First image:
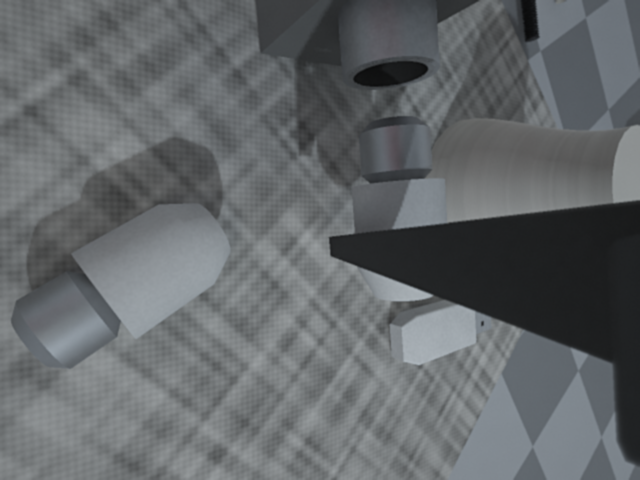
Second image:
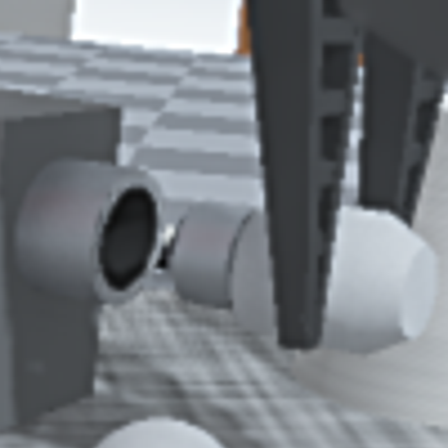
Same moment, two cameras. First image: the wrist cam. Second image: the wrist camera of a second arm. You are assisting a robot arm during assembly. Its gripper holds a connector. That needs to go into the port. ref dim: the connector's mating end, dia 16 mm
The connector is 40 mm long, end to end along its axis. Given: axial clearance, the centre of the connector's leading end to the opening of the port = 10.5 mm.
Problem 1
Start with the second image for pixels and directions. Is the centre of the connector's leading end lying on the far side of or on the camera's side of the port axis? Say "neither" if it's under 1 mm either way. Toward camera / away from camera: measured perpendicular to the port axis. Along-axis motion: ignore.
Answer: neither
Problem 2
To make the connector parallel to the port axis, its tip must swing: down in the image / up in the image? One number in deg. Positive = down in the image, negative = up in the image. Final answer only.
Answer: 0
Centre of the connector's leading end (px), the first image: (393, 122)
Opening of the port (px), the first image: (390, 74)
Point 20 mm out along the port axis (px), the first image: (395, 164)
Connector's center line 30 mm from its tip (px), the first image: (401, 252)
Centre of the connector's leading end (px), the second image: (186, 248)
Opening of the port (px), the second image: (129, 237)
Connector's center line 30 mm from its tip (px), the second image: (359, 281)
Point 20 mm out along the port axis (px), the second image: (240, 258)
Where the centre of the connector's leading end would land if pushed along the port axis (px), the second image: (129, 237)
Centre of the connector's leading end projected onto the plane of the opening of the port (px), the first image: (390, 74)
